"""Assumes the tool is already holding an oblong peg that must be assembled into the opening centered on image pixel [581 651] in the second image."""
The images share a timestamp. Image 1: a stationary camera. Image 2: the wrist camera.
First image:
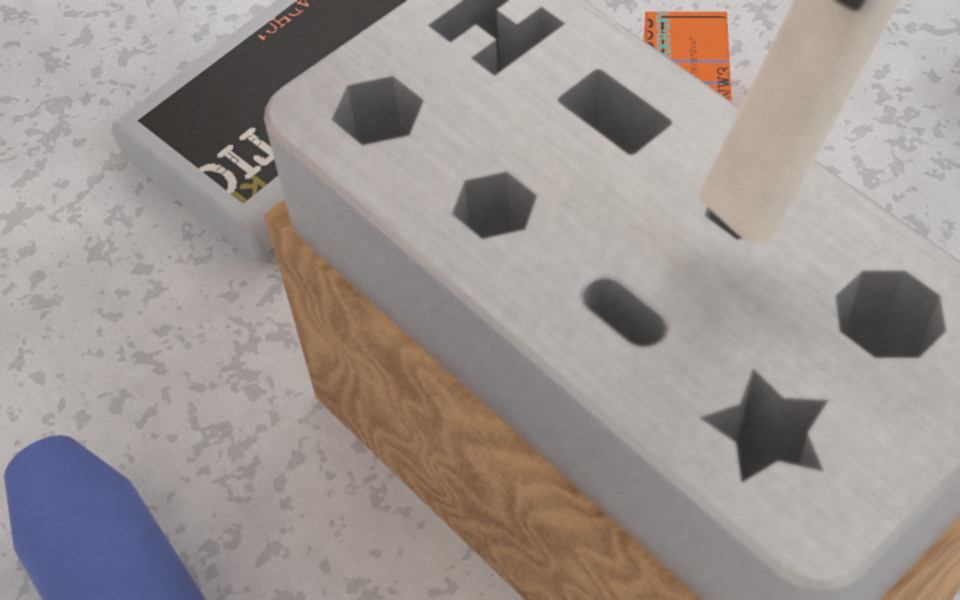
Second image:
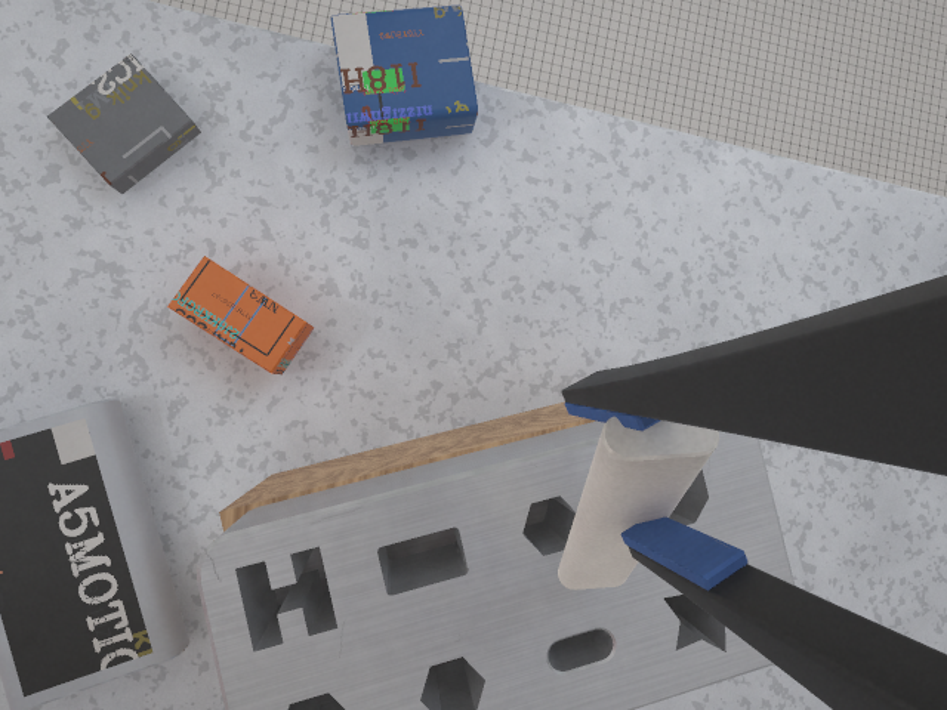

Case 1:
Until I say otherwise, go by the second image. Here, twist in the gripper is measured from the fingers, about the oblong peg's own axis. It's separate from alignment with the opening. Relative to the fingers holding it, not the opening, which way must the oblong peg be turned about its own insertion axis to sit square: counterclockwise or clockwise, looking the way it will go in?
Counterclockwise
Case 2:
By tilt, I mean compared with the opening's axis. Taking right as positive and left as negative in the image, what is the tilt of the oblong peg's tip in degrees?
7°
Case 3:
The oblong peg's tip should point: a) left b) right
a
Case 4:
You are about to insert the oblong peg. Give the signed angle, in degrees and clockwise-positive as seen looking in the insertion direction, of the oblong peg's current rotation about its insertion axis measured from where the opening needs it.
+11°
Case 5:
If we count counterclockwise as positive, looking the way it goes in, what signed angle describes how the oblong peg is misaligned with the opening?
-11°
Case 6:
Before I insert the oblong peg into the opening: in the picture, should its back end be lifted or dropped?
Dropped
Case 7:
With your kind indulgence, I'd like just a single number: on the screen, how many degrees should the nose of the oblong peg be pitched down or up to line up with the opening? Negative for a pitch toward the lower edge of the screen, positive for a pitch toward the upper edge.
+30°
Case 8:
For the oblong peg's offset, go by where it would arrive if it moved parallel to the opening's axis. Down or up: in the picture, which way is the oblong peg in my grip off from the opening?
up
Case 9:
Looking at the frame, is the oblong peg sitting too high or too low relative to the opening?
Too high
